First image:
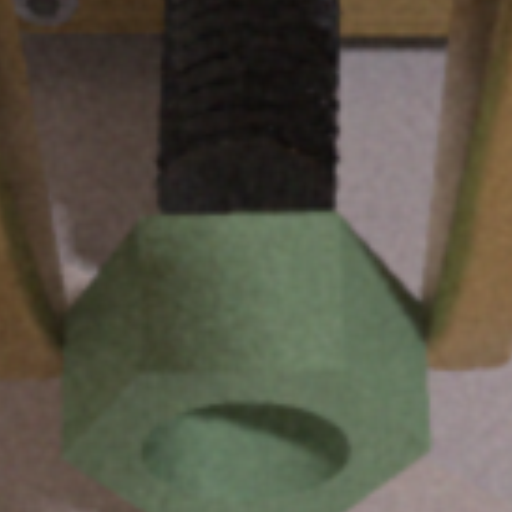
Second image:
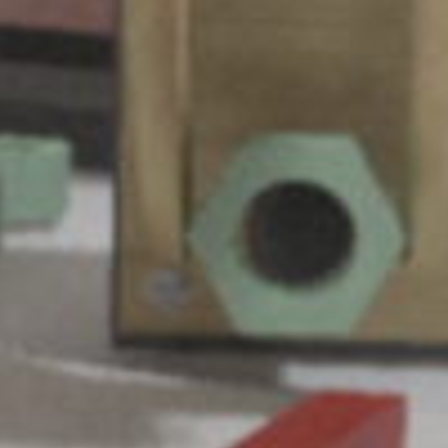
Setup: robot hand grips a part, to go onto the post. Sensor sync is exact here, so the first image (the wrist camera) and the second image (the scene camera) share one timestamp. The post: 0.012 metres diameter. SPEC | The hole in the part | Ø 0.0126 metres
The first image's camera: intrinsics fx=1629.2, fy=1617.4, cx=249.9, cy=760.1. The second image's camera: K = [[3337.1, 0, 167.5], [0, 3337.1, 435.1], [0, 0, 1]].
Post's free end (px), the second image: (298, 232)
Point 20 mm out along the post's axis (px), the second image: (290, 259)
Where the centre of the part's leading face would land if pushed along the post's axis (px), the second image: (299, 216)
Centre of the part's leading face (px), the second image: (296, 226)
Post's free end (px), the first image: (246, 207)
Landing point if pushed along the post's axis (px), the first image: (246, 190)
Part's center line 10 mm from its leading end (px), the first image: (245, 451)
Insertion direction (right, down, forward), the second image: [0.08, -0.20, 0.98]
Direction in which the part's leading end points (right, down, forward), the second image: [0.04, -0.19, 0.98]

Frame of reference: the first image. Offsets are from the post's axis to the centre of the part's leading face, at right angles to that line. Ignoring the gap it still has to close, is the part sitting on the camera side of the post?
Yes

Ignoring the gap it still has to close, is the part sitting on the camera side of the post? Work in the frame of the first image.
Yes
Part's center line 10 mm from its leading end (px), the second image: (295, 239)
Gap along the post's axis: 8 mm

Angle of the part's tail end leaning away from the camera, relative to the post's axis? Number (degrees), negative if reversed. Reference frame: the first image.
-0.2
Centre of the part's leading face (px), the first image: (243, 306)
